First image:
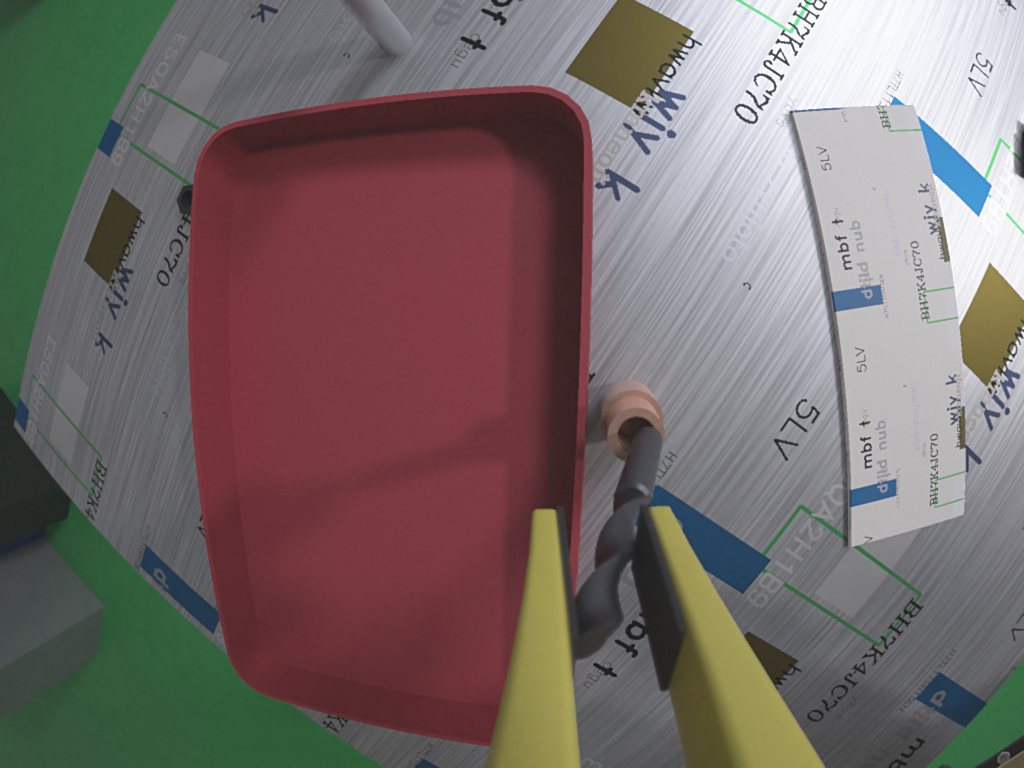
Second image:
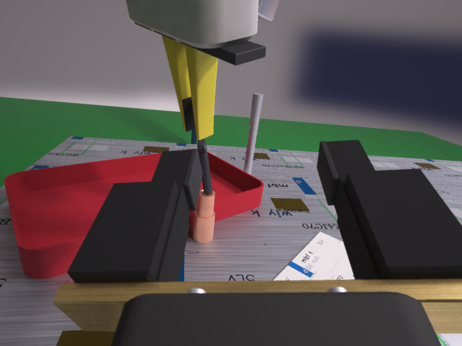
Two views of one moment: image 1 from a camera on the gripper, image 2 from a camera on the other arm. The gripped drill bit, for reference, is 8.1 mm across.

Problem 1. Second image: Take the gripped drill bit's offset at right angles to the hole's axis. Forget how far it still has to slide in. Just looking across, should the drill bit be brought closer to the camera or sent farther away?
farther away
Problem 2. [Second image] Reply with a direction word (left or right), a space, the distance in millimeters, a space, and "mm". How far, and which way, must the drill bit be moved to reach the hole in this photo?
left 1.6 mm
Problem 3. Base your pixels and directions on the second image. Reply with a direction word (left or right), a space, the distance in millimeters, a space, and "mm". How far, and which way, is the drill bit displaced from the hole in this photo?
right 1.6 mm
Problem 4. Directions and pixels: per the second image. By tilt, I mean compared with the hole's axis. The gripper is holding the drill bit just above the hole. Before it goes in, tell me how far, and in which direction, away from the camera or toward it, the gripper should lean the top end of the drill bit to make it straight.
3 degrees, toward the camera
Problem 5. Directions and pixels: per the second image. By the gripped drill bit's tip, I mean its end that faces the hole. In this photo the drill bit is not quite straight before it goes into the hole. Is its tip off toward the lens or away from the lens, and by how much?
Toward the lens, 3°
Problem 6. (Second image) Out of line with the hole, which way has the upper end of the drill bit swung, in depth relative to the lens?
Away from the lens
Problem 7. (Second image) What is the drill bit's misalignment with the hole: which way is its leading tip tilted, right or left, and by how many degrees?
Right, 12 degrees
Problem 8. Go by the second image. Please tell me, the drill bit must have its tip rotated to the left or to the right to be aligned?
To the left.
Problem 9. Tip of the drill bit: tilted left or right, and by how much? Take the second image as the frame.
Right by 12°
